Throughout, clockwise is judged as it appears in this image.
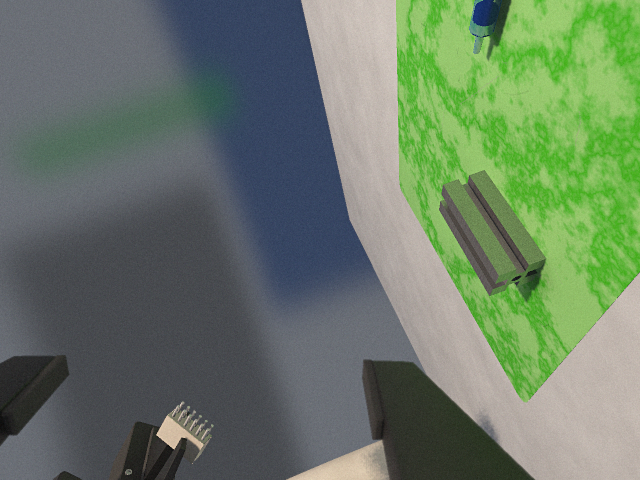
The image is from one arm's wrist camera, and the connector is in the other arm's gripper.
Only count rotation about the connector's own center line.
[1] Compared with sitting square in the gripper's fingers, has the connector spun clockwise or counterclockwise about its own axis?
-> clockwise
